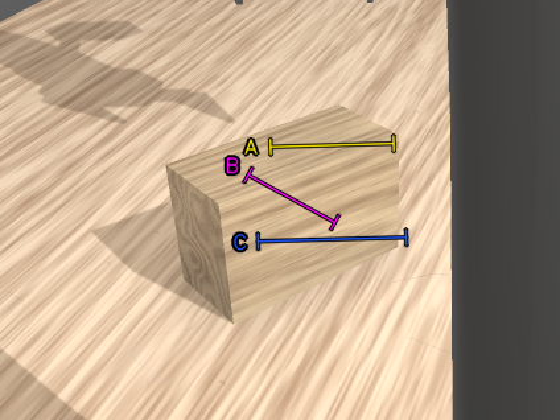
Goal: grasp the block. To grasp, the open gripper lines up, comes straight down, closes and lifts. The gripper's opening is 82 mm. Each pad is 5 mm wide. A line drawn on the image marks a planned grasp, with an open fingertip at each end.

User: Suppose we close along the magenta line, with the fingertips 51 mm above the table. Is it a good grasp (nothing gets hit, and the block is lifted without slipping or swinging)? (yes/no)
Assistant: yes
